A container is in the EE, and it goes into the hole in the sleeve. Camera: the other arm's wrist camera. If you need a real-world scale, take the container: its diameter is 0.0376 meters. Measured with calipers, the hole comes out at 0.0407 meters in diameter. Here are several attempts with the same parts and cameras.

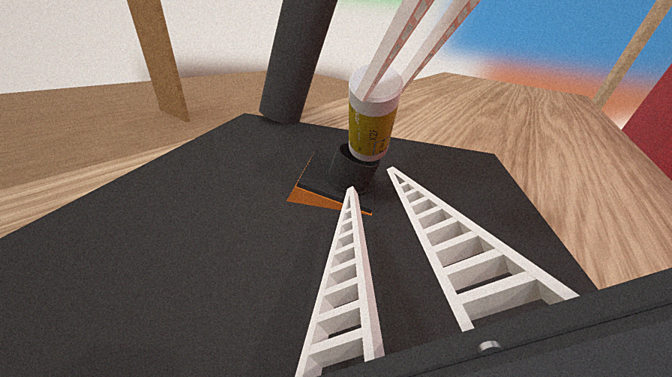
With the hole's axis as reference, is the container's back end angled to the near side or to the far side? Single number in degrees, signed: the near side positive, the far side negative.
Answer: 33
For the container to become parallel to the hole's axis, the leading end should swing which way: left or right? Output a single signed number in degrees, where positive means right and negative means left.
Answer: -11
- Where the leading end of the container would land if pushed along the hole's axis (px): (364, 154)
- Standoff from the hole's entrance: 10.0 mm

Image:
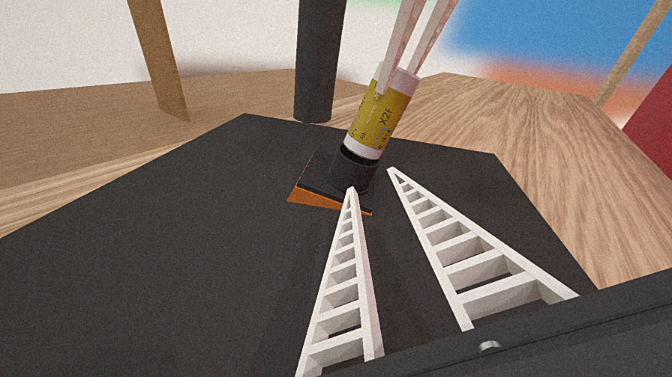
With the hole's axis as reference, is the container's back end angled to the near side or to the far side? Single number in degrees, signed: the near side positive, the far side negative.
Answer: -7
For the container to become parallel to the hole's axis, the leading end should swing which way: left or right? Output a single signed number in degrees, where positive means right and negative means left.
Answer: 3
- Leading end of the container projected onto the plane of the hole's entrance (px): (358, 155)
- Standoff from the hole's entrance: 4.9 mm

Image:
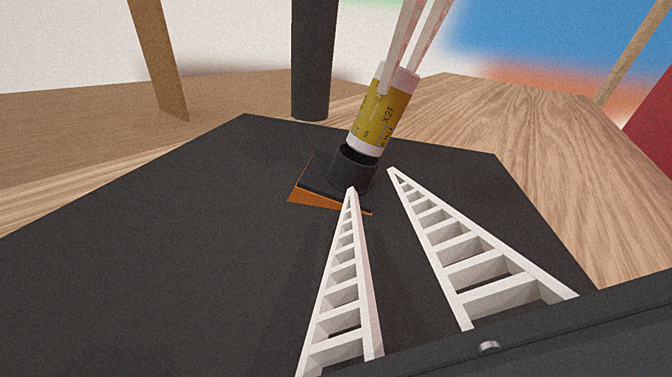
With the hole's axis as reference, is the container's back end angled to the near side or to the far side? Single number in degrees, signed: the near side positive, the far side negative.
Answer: -7
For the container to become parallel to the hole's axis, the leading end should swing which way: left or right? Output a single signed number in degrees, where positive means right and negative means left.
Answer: 2
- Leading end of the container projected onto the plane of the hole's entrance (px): (360, 153)
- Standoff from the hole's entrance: 5.3 mm

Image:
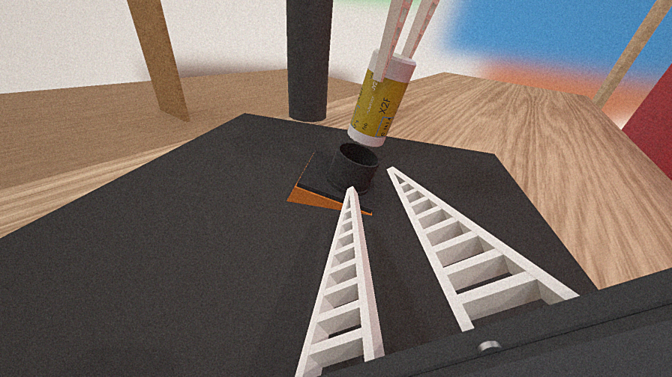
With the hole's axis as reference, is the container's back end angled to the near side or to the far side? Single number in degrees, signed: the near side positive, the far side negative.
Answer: 2
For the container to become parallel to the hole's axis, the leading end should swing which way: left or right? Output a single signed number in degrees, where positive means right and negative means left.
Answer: -3
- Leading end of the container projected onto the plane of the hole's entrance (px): (360, 148)
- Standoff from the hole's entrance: 12.0 mm

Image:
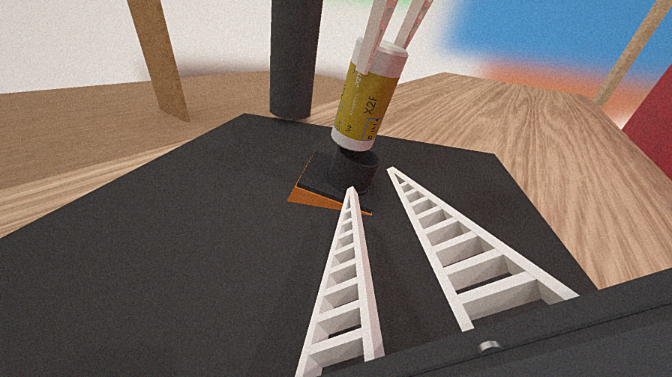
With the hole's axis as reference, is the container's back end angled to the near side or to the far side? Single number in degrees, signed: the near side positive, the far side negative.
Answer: 5
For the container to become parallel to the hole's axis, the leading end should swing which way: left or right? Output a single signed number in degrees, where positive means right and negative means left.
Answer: -3
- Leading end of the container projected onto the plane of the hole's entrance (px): (344, 157)
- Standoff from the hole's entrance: 17.7 mm

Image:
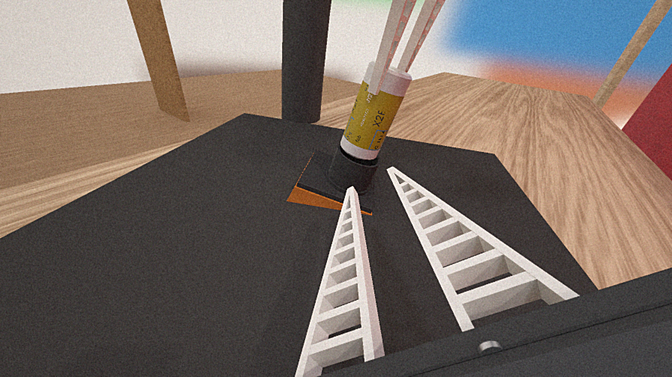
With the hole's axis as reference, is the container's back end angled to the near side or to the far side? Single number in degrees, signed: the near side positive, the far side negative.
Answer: -1
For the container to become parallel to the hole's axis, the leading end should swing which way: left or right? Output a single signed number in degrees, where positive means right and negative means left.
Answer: -1
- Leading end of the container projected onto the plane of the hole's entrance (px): (356, 153)
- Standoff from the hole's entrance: 2.9 mm

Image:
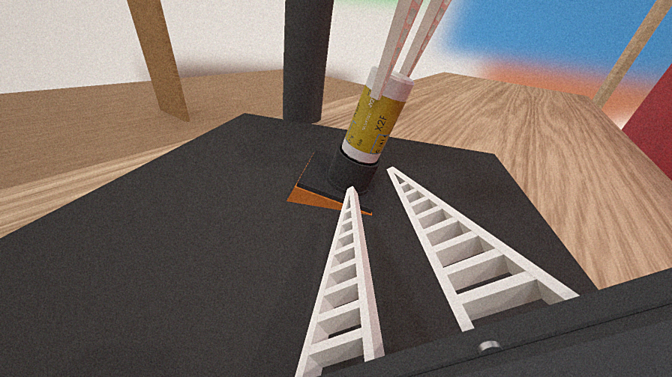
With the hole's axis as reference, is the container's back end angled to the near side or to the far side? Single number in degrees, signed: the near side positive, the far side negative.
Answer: 0
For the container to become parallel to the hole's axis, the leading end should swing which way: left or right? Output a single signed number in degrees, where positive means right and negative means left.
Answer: 0
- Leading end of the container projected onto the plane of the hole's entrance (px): (359, 154)
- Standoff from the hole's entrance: 0.1 mm

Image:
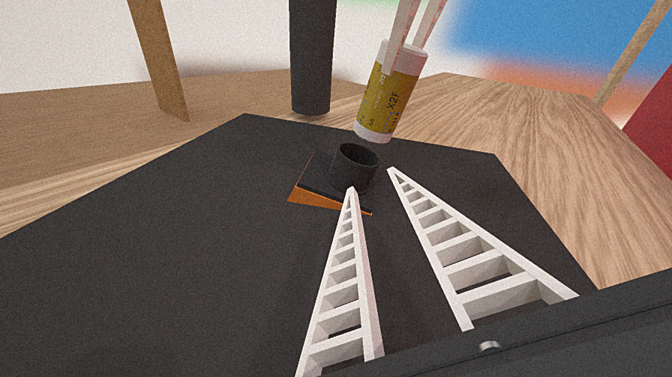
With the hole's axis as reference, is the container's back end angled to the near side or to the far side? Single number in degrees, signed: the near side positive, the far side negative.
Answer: 4
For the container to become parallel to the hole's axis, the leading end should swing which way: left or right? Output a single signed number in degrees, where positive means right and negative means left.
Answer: -2
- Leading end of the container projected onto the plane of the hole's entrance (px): (362, 153)
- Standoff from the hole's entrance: 21.1 mm
